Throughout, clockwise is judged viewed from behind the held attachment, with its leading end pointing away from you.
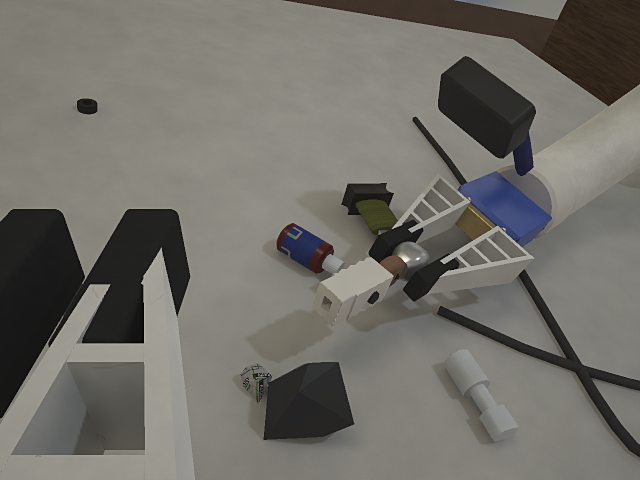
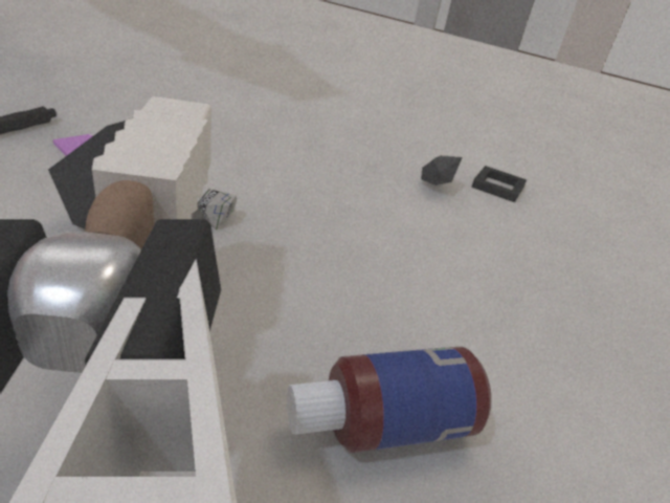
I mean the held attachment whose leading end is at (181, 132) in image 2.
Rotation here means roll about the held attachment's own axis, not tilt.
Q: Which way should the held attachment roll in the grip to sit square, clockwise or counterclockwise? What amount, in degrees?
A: 8° counterclockwise

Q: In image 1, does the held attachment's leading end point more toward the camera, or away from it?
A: Toward
